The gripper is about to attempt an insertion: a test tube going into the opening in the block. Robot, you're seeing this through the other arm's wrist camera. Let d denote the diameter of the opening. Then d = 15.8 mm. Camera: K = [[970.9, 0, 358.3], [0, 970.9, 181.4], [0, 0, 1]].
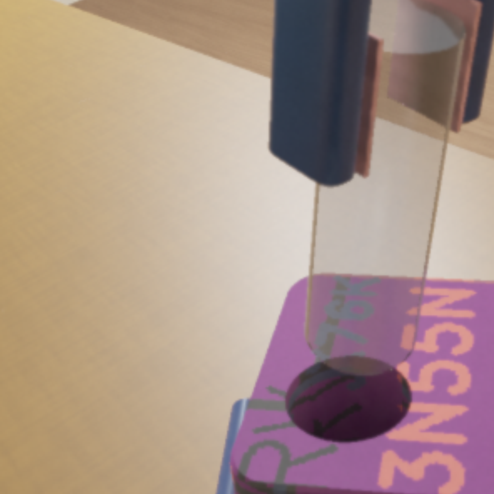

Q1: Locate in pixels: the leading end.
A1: (359, 339)

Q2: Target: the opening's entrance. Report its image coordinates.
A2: (348, 396)

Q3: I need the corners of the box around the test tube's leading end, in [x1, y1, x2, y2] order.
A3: [309, 306, 409, 375]

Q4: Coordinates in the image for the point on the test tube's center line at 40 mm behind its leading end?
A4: (396, 27)

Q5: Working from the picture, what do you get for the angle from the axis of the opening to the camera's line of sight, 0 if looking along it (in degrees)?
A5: 48°

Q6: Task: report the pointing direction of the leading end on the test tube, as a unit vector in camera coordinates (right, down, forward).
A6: [-0.09, 0.83, 0.55]

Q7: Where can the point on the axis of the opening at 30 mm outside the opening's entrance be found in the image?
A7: (334, 187)

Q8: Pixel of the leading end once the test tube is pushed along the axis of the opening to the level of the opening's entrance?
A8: (363, 405)

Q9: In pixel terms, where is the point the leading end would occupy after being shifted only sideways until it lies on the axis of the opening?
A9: (344, 331)

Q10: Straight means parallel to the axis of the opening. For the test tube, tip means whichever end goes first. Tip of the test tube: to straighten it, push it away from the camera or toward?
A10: Toward

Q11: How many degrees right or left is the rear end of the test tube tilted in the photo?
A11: 7° right.

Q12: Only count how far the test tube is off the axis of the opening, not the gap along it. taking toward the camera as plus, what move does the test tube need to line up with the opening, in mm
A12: -1.8 mm

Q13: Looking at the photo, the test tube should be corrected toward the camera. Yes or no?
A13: No
